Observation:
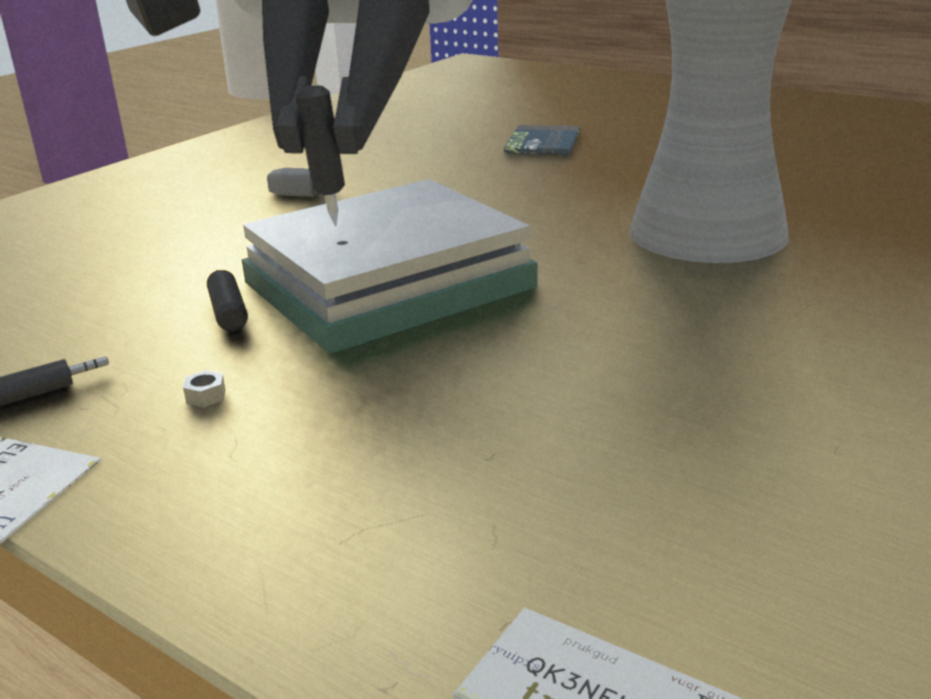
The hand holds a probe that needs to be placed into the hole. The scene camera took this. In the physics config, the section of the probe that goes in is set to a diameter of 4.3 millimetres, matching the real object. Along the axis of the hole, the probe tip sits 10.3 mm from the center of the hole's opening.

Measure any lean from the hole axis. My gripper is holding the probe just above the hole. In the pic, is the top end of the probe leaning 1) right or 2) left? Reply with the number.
2
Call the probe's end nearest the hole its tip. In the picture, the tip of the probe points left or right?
right
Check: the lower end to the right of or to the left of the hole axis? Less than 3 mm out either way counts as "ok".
ok
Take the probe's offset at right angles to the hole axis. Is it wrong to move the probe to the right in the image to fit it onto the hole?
No
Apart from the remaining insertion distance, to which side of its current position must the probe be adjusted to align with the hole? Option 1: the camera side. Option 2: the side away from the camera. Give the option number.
2
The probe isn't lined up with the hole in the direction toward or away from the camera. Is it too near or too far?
Too near
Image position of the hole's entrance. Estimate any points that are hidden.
(342, 242)
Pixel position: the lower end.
(335, 226)
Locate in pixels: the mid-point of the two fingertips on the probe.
(317, 140)
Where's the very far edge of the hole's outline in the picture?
(342, 240)
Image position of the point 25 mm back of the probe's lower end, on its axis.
(324, 163)
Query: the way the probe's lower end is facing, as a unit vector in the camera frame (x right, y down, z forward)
[0.10, 0.88, 0.47]
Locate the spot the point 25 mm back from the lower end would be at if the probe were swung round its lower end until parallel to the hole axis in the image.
(328, 163)
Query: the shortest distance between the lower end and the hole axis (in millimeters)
9
